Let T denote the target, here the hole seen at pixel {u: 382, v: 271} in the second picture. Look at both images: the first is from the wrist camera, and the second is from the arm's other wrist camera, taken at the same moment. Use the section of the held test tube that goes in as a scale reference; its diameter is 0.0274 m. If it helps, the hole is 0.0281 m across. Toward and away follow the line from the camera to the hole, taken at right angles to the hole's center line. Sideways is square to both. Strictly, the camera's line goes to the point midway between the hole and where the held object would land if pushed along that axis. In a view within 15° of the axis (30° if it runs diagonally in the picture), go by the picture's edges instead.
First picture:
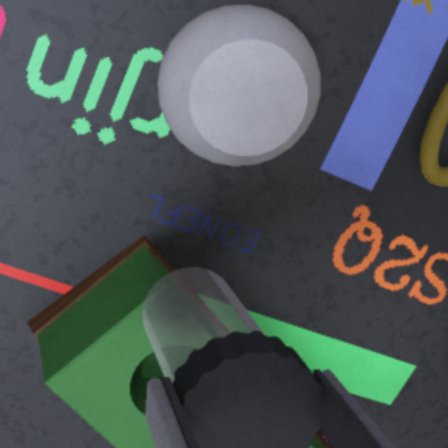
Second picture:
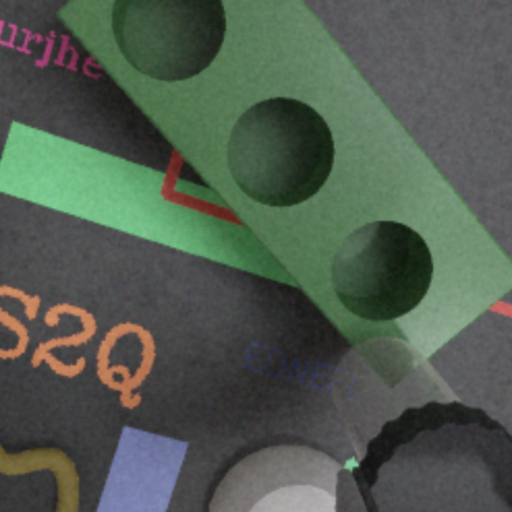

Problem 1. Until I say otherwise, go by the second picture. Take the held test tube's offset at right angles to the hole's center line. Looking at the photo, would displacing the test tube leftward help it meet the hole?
No
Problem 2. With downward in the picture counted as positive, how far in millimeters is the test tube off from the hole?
+29 mm
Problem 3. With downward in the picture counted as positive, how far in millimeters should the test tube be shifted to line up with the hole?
-29 mm
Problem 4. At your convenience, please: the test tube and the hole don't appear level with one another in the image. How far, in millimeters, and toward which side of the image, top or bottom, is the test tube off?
Toward the bottom, 29 mm
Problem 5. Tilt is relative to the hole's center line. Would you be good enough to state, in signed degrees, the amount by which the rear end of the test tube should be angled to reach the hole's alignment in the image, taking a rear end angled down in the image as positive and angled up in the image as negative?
-2.3°
